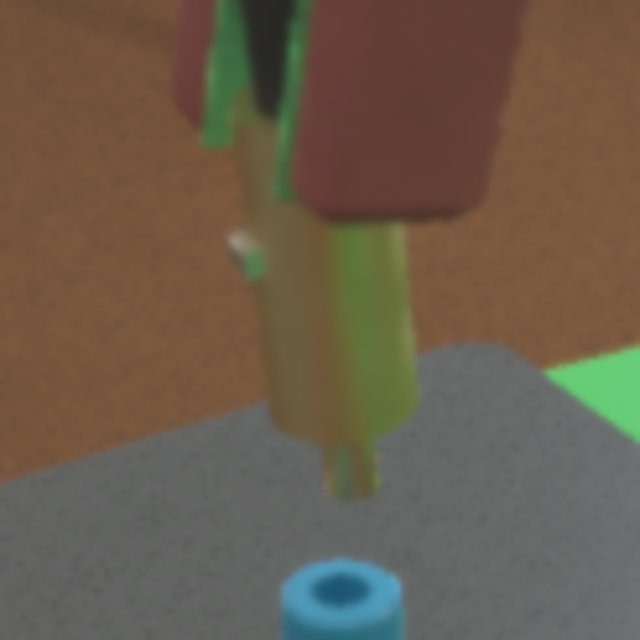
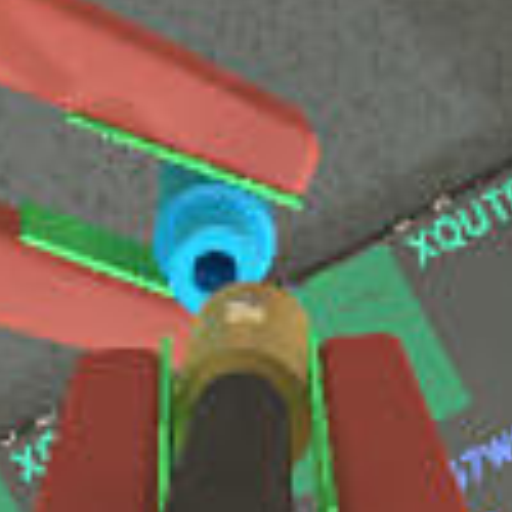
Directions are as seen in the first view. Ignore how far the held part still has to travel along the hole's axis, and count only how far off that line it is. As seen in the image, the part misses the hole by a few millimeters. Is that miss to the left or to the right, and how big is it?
To the right, 1 mm
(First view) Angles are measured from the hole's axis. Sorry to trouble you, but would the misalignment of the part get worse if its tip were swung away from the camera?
Yes
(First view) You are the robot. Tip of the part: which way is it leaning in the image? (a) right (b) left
a
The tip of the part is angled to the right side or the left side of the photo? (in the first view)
It is angled to the right side.
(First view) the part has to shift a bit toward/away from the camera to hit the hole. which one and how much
toward, 4 mm
